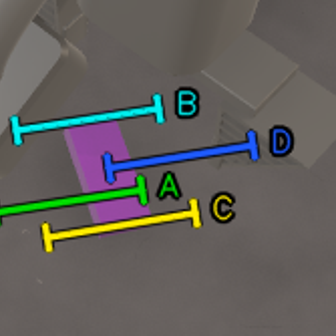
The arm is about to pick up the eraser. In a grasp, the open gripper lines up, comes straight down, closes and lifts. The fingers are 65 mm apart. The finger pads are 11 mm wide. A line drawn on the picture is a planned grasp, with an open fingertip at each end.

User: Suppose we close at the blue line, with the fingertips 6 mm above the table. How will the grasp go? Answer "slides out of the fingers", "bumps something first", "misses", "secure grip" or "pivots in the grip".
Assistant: bumps something first
